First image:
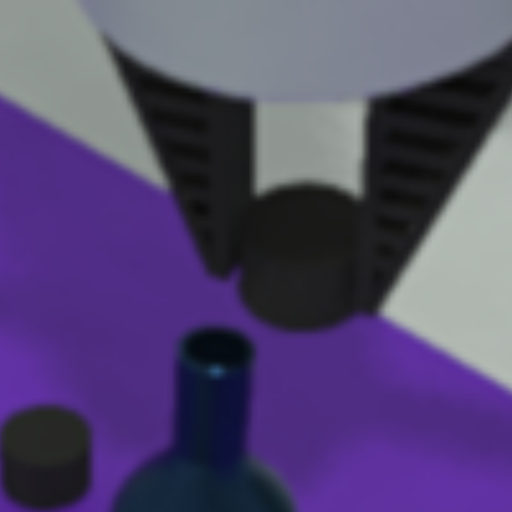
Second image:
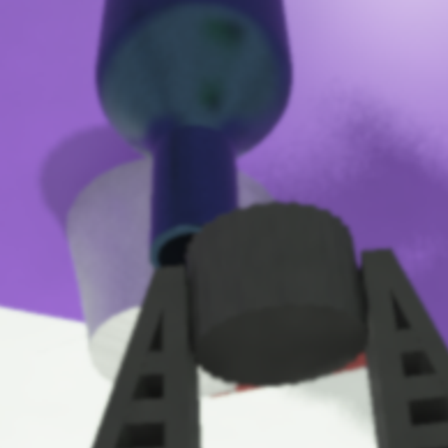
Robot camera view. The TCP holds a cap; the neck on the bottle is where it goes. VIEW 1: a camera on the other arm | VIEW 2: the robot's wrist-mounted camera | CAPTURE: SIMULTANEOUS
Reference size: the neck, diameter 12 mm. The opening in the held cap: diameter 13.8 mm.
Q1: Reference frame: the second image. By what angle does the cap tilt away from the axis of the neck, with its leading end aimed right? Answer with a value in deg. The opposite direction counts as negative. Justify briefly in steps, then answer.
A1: Leading end at [270, 251]
10 mm back along its center line: [279, 328]
If it were straight, that would be at [276, 322]
The difference has a component of 3.6 px right
At about 9.29 px/mm, that's 3.6 / 9.29 = 0.4 mm
Its tail end leans asin(0.4 / 10) = 2° that way, so its leading end points left
Answer: -2

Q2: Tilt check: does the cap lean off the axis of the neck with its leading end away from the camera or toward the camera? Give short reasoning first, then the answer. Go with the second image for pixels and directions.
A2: If it were straight, the cap would be seen about 49° from end-on
It's seen about 57° from end-on
Its tail end leans 57 - 49 = 8° away from the camera, so its leading end points toward the camera
Answer: Toward

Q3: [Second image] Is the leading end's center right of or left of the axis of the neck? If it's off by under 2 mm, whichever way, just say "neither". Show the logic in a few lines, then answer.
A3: Leading end at [270, 251], neck at [195, 257]
Gap along the axis ≈ 7.7 mm
Pushed straight on, it lands at [265, 202]
Its miss has a component of 72.9 px right
Scale that way ≈ 8.08 px/mm
Offset = 72.9 / 8.08 = 9.0 mm
Answer: Right

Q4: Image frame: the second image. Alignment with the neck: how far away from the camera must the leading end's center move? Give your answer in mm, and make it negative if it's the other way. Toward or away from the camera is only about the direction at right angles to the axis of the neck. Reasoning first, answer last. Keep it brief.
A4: The second image: leading end at [270, 251], neck at [195, 257]
The first image: leading end at [301, 288], neck at [216, 347]
Let g be the gap along the axis, d the offset away from the second image's camera, and s the offset to the right in the second image
s ≈ 9.0 mm
In the second image it looks -0.6 mm out along the axis: 0.76 g + 0.65 d - 0.03 s = -0.6
In the first image it looks 9.4 mm out along the axis: 0.79 g - 0.57 d - 0.23 s = 9.4
Solving: g = 7.7 mm, d = -9.5 mm
Answer: 9.5

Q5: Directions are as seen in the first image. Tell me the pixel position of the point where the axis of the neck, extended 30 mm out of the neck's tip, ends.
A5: [228, 176]

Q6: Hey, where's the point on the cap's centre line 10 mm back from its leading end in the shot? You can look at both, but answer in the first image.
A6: [306, 237]

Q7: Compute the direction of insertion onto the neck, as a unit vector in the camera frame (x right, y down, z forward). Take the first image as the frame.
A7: [0.04, 0.72, 0.70]

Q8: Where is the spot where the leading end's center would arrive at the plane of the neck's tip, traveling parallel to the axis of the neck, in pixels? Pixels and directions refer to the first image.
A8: [296, 330]
